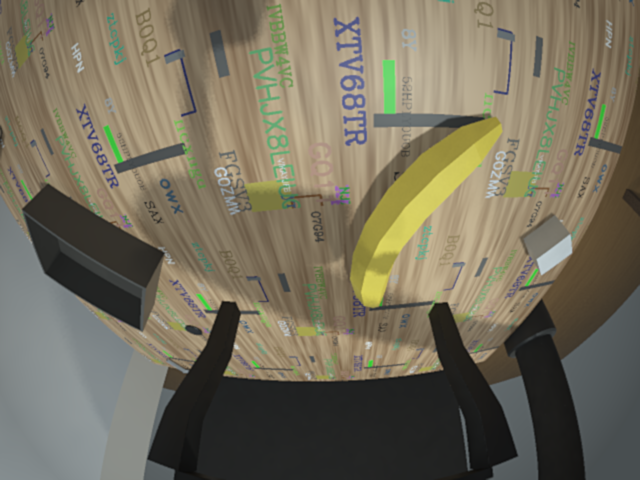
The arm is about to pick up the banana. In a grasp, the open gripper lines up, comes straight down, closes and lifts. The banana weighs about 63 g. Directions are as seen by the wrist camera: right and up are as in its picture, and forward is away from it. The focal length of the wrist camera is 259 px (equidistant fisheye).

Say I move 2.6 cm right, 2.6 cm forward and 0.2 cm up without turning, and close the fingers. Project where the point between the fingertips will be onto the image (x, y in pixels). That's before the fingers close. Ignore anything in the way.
(374, 296)

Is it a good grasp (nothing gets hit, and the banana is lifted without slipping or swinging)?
No
